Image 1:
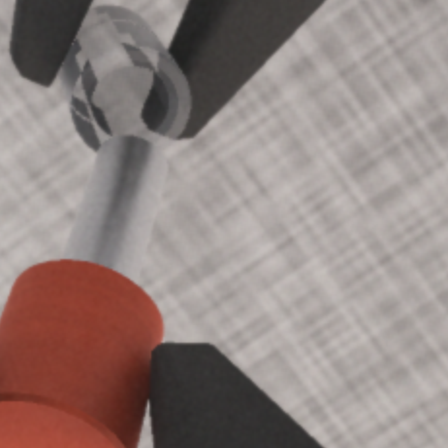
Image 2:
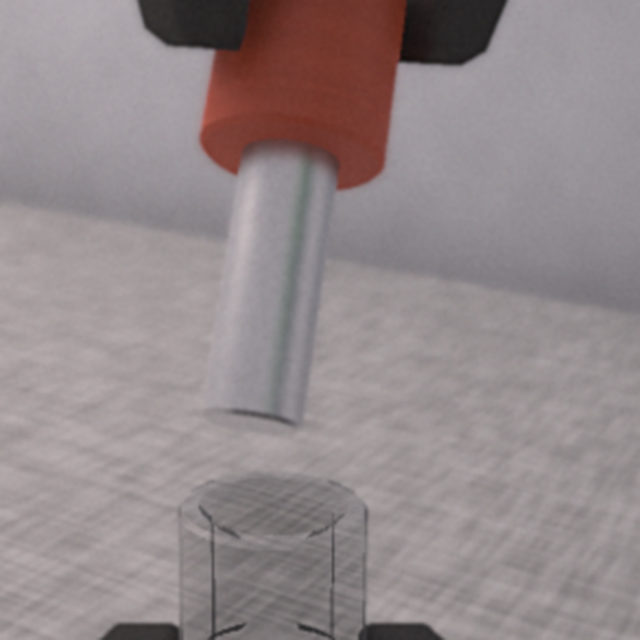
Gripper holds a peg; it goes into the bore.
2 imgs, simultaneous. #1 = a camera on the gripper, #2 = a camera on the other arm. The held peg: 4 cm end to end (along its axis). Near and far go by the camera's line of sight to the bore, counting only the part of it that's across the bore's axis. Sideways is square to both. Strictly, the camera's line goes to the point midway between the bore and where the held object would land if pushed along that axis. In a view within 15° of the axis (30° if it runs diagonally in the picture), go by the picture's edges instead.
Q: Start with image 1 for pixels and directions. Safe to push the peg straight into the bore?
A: No. Tilt the peg's back end 27° right and 13° to the near side, pivoting on its leading end. Move the peg 3 mm right and 5 mm to the near side. Then push it straight in.
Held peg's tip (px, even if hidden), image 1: (132, 160)
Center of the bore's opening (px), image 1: (131, 105)
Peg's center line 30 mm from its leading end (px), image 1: (71, 363)
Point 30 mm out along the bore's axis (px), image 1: (179, 203)
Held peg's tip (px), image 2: (250, 424)
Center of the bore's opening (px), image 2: (272, 504)
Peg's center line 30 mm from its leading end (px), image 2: (301, 88)
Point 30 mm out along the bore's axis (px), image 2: (274, 116)
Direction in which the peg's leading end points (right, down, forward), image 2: [-0.15, 0.95, -0.28]
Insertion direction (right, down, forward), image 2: [0.00, 0.98, 0.21]
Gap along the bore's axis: 5 mm
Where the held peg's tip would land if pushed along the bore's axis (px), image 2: (250, 480)
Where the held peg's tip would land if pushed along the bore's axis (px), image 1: (126, 146)
